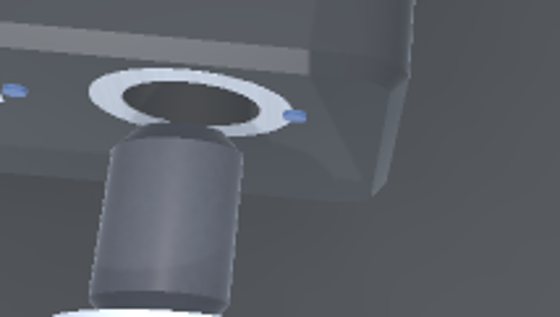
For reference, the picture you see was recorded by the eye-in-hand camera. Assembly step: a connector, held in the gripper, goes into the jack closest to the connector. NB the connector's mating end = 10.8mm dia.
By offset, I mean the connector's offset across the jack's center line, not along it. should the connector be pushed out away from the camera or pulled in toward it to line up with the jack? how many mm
pulled in toward the camera, 3 mm
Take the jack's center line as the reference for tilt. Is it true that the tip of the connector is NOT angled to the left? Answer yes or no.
no
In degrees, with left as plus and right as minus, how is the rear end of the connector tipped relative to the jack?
-3°
